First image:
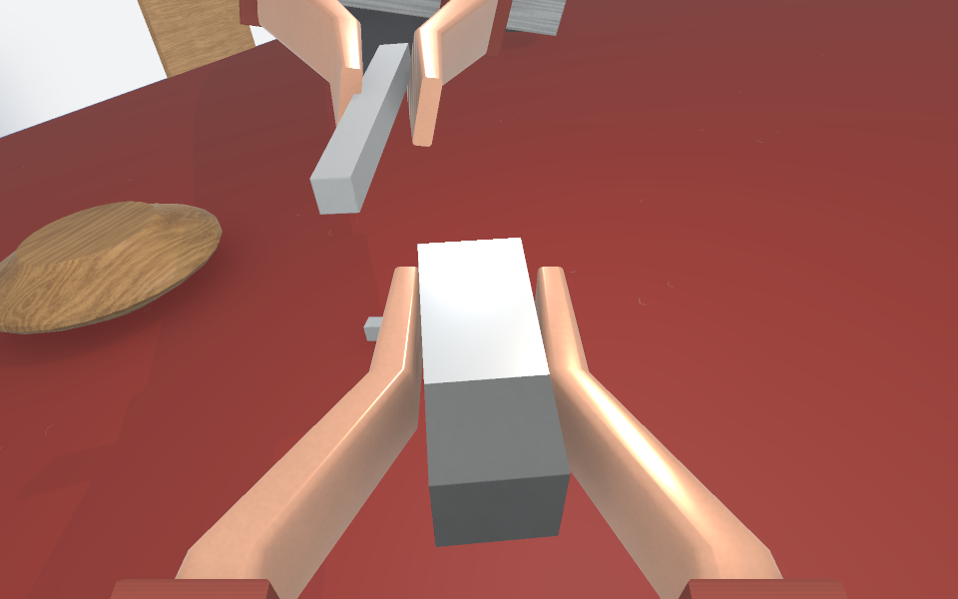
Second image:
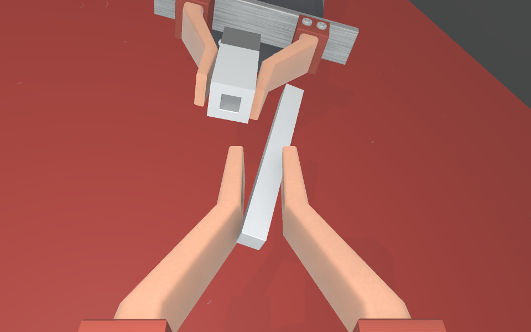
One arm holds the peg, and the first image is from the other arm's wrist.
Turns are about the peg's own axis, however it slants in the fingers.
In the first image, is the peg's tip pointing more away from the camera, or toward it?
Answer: toward
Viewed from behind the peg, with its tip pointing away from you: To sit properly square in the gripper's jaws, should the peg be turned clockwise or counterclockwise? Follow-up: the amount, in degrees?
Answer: 16 deg counterclockwise
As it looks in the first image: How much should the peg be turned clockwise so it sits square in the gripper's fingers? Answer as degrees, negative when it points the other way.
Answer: 16
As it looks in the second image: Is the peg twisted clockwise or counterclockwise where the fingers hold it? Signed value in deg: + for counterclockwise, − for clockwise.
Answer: -16
